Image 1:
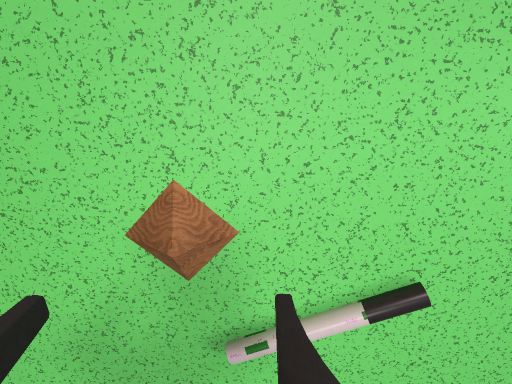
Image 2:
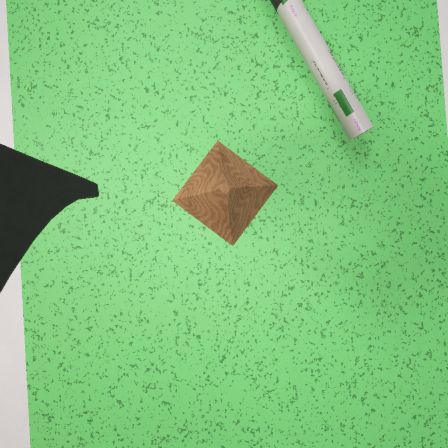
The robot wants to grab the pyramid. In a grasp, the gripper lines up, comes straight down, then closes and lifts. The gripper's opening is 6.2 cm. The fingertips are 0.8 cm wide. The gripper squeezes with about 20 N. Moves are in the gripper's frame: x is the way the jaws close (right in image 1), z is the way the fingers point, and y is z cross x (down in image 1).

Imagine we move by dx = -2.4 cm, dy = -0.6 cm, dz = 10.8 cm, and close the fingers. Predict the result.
The fingers miss it, and close on air.

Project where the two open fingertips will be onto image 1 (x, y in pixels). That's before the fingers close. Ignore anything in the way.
(116, 163) and (225, 161)
